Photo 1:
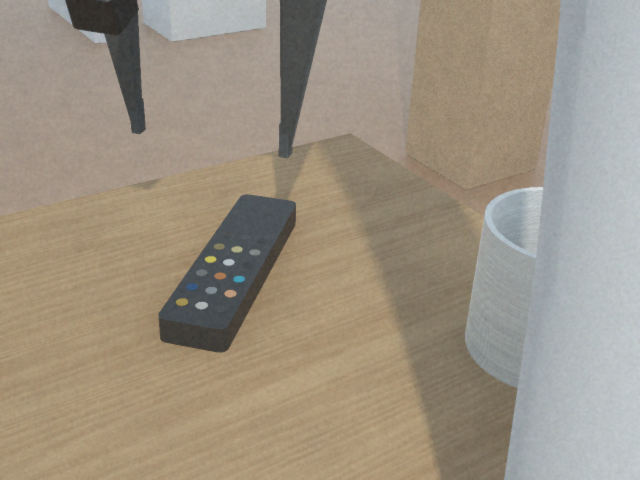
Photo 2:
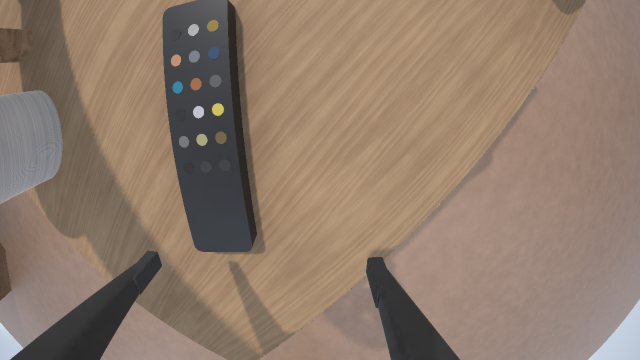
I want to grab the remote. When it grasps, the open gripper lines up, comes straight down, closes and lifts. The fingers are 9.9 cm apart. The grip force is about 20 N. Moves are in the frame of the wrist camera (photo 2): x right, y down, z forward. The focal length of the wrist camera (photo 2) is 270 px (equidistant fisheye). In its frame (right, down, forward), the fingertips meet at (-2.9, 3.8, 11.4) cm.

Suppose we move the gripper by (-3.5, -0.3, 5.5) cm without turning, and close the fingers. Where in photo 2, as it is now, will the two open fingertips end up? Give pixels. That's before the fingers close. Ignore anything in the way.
(161, 230) and (297, 235)

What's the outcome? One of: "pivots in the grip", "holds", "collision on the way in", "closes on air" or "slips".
holds
